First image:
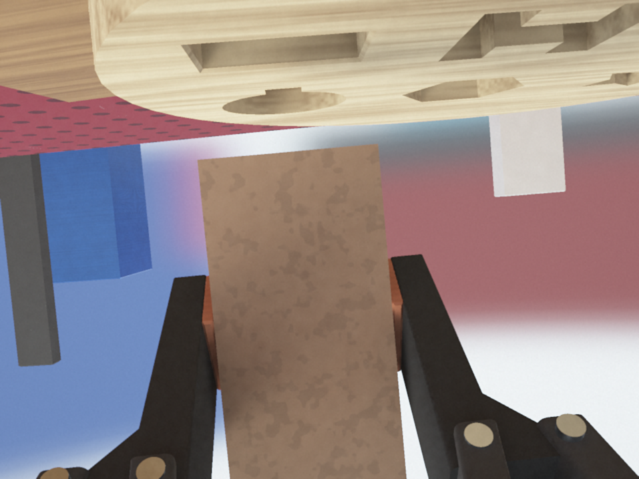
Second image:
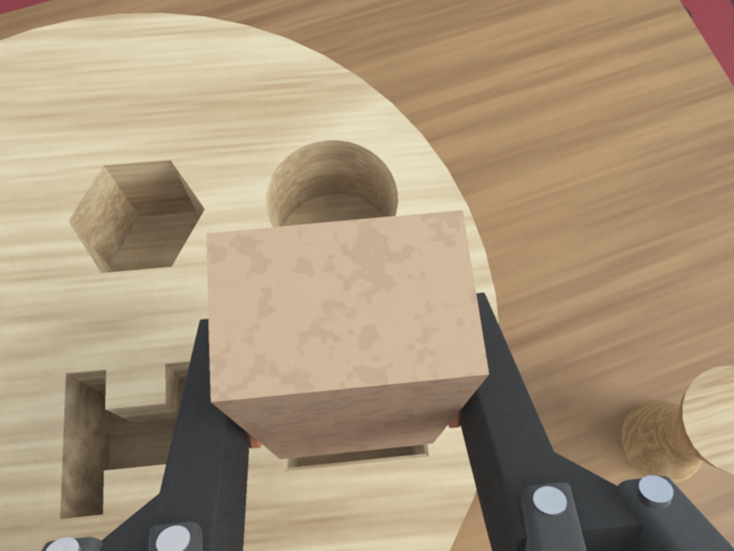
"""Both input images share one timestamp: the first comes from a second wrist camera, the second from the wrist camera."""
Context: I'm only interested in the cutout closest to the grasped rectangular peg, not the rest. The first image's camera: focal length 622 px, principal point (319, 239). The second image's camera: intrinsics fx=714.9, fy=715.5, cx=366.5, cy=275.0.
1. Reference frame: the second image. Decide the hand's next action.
It's lined up and straight, so push it straight in.
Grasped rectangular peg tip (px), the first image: (288, 156)
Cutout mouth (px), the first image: (280, 54)
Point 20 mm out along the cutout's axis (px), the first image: (287, 144)
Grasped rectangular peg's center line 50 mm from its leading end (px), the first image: (309, 375)
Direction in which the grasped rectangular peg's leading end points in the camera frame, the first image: [-0.09, -0.99, -0.05]
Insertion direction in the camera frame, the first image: [-0.08, -1.00, -0.05]
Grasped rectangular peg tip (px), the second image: (352, 401)
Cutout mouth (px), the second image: (352, 414)
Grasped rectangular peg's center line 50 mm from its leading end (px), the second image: (347, 355)
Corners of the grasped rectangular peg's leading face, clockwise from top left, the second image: (274, 360), (420, 346), (433, 443), (280, 459)
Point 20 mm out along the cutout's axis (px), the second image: (351, 402)
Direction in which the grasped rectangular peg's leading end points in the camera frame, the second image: [0.00, 0.33, 0.94]
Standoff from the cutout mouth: 23 mm
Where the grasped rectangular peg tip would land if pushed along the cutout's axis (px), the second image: (352, 415)
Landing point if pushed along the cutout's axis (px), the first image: (279, 54)
